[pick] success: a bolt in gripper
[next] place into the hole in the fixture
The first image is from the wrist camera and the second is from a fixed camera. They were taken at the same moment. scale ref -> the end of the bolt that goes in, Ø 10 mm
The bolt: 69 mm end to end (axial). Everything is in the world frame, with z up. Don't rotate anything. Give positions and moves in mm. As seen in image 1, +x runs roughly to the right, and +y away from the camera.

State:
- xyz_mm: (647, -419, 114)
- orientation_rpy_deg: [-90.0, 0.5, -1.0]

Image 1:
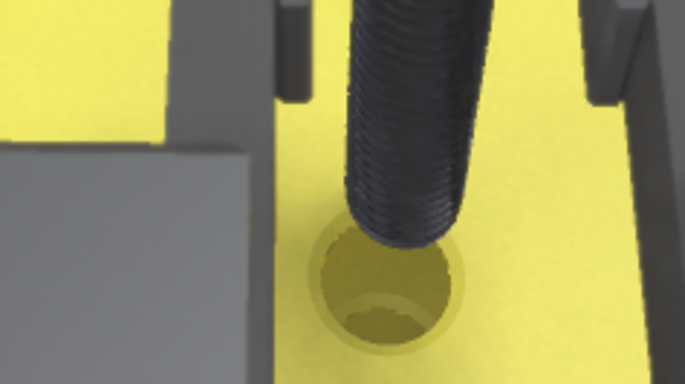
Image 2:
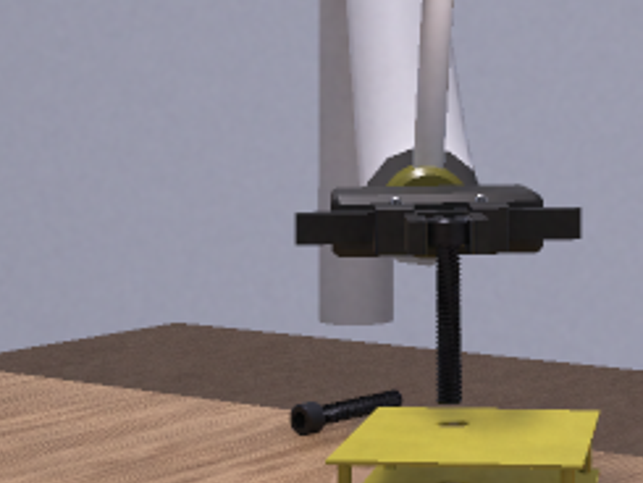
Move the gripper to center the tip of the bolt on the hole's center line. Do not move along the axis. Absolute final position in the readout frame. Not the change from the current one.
(646, -423, 114)
